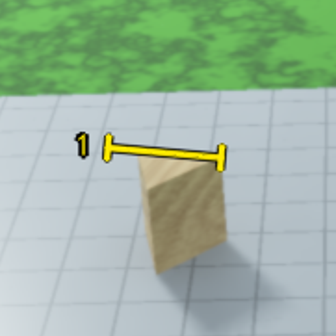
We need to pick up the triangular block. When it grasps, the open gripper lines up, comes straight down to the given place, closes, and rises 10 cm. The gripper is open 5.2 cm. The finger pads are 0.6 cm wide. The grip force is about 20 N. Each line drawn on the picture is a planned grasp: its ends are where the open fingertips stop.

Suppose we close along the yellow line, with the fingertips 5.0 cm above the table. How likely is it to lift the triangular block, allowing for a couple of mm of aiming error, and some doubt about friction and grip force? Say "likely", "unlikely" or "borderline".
unlikely
